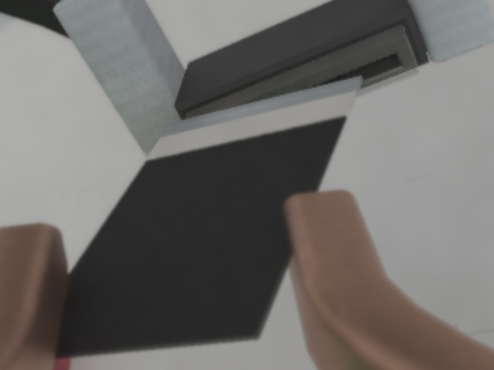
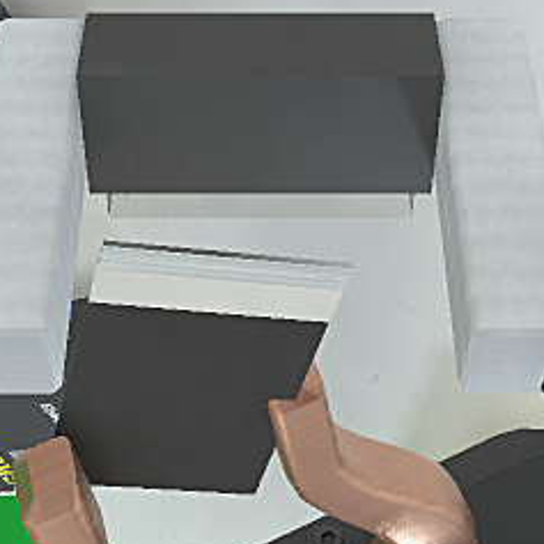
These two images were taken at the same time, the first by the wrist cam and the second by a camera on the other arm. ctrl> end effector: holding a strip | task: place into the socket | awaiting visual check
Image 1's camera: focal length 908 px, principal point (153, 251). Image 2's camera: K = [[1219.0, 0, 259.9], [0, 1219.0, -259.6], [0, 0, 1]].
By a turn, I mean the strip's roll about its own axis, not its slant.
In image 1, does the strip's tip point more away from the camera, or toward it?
away
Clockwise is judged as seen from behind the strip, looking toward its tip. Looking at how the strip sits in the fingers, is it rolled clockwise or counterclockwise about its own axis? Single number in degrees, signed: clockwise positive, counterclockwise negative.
-18
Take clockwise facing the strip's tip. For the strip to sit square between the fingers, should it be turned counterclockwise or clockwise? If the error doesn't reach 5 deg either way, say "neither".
counterclockwise
